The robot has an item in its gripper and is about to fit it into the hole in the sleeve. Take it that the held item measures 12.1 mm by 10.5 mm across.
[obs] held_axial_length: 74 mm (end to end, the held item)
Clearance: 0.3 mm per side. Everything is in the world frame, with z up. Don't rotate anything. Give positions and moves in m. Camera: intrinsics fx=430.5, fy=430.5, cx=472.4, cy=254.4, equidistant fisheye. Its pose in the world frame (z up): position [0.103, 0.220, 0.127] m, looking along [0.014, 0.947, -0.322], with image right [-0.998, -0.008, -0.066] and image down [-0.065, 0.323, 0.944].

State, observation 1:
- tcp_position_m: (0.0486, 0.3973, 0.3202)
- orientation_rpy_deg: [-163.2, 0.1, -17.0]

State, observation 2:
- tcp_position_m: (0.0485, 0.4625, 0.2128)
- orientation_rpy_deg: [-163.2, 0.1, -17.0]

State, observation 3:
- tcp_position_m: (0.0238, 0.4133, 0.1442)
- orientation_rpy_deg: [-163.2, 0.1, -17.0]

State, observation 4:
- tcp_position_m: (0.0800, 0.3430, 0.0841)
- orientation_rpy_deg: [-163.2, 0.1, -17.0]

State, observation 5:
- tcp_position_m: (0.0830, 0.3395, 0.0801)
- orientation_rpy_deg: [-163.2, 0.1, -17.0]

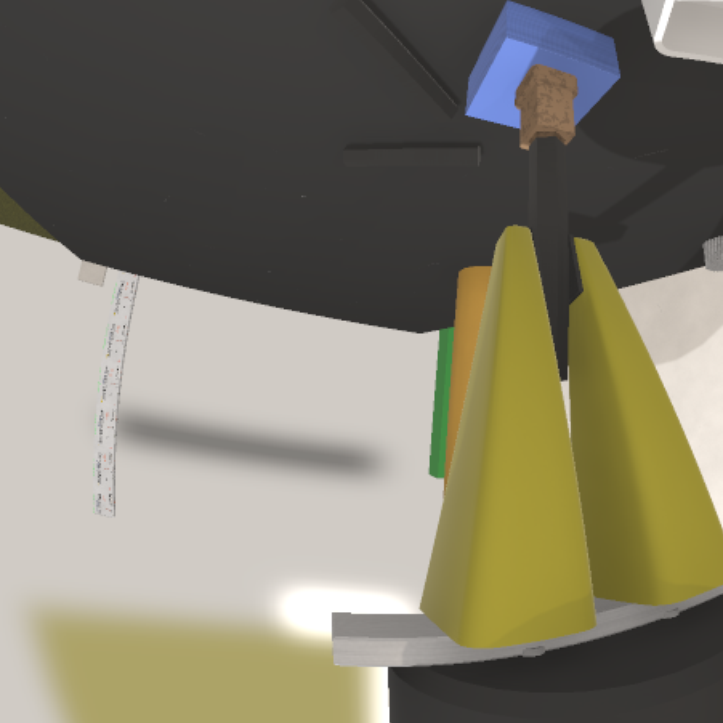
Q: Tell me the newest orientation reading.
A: [-163.2, 0.1, -17.0]

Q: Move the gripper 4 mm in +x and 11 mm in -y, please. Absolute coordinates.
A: (0.0870, 0.3285, 0.0801)

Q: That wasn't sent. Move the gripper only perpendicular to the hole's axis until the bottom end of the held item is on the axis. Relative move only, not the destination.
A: (0.0000, 0.0001, 0.0000)
